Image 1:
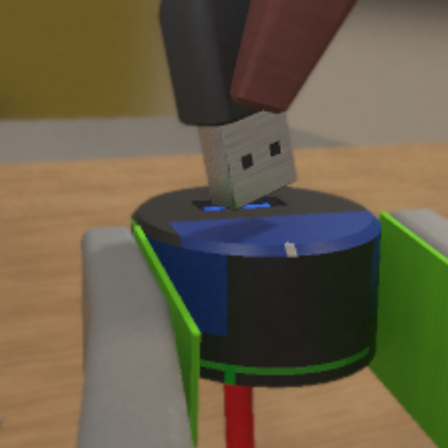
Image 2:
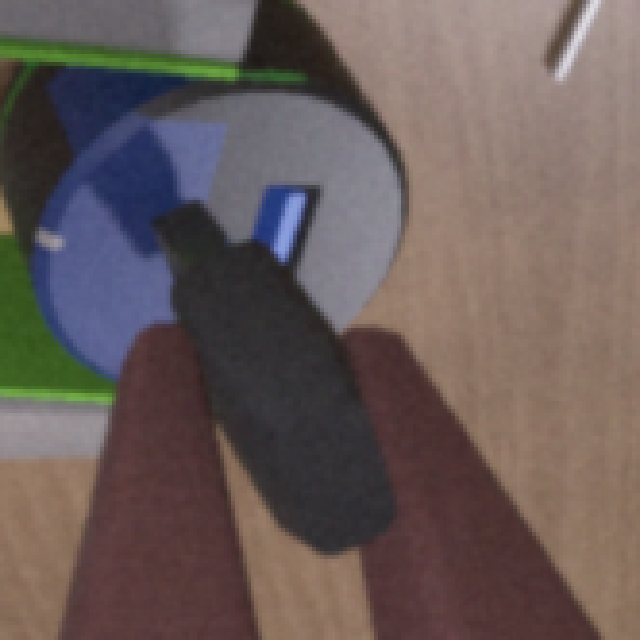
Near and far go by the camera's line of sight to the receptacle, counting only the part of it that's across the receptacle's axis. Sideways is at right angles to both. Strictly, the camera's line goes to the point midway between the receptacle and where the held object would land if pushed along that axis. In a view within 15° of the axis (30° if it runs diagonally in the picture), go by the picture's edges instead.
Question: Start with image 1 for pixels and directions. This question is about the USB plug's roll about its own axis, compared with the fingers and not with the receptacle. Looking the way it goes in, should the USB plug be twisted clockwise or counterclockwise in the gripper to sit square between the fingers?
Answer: It should be twisted clockwise in the gripper.
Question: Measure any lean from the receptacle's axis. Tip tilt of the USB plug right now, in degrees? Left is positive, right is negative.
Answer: -10°
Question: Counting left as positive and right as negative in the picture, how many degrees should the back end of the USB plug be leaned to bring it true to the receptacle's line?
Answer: -10°
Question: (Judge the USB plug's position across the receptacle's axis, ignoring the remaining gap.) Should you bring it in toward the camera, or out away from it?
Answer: Out away from it
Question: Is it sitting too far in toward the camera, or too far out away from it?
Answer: Too far in toward the camera
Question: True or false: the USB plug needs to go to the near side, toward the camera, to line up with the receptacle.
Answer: False
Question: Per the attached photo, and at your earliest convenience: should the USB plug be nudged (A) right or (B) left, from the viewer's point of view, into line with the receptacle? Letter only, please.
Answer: B
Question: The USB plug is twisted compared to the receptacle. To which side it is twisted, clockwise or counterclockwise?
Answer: Counterclockwise
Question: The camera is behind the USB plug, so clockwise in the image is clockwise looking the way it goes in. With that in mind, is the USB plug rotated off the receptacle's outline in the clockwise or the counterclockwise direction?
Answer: It's rotated off in the counterclockwise direction.
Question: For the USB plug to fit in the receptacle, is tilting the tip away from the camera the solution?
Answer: No
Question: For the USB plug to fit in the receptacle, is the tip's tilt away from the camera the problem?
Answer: Yes
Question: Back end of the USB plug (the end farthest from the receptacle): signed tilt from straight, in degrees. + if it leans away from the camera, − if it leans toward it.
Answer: -4°
